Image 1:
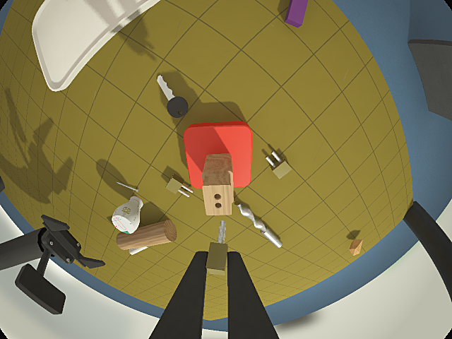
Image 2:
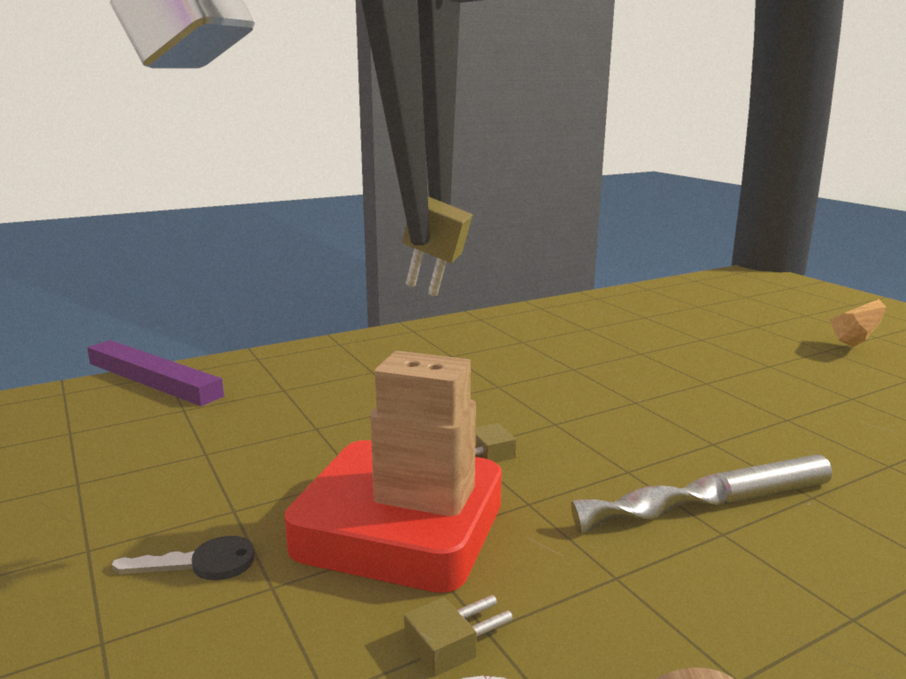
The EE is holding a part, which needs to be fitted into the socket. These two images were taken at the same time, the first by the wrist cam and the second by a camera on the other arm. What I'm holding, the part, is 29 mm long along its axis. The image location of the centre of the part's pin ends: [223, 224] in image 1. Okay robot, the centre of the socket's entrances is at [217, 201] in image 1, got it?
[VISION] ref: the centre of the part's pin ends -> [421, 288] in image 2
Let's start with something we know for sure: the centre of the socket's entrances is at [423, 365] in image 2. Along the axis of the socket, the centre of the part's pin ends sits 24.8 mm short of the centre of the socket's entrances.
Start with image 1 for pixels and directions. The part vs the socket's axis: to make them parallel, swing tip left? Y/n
yes

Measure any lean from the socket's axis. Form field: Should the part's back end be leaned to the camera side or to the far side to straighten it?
The back end should be leaned 18° to the camera side.

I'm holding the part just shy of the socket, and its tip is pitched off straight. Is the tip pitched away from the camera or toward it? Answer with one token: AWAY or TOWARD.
TOWARD

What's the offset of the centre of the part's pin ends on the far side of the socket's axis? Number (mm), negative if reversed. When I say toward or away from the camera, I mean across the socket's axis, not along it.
-2

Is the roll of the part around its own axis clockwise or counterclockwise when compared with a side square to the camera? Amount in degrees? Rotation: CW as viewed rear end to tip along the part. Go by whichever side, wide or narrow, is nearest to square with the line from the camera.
5° counterclockwise
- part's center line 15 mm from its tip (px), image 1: [219, 248]
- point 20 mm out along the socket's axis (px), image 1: [216, 221]
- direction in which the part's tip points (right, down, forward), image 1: [0.12, -0.71, 0.69]
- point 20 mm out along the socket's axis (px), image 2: [422, 307]
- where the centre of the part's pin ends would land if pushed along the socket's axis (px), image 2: [422, 359]
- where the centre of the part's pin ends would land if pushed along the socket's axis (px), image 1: [223, 199]

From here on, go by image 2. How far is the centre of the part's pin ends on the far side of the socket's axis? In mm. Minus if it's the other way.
5

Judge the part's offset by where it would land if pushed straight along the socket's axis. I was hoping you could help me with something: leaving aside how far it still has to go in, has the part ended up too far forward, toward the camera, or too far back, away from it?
back
